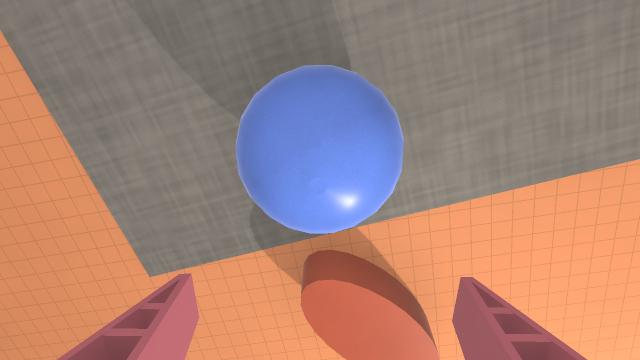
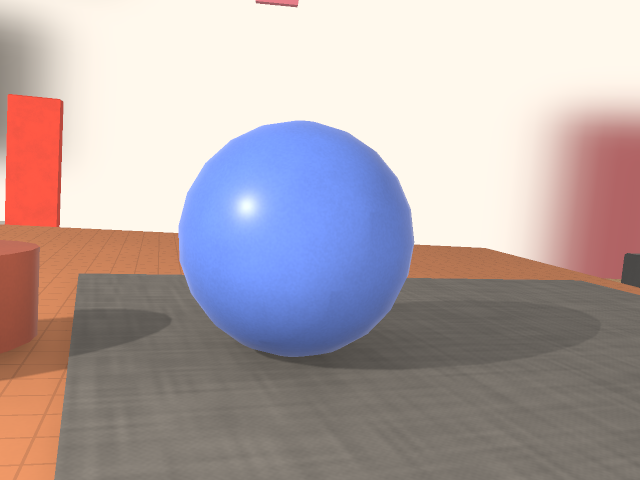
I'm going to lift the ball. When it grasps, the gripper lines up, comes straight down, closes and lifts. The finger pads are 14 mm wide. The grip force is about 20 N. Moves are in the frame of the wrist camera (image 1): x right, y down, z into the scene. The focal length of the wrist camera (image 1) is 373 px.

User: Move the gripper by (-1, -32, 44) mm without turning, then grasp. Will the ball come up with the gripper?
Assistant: No.
